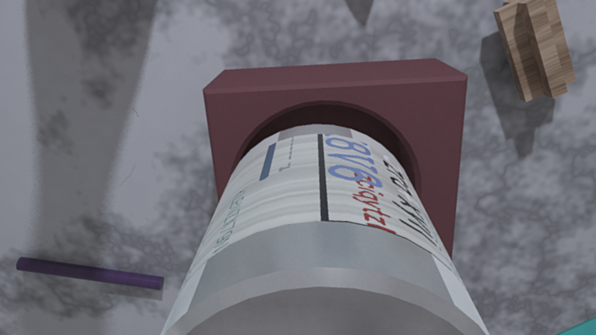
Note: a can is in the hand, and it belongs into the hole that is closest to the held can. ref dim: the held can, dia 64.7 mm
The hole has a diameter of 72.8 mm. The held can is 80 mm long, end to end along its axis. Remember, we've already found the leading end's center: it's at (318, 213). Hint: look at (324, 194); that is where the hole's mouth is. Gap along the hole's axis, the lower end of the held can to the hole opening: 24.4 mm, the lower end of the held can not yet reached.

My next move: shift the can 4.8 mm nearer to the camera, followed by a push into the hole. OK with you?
Not yet. That move goes the wrong way. Shift the can 4.8 mm further from the camera. Then guide it straight in.
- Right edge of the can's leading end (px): (407, 209)
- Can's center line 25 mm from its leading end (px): (319, 253)
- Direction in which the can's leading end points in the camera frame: [0.03, -0.37, 0.93]
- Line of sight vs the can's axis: 28 degrees
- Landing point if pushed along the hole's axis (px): (317, 184)
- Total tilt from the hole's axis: 0 degrees
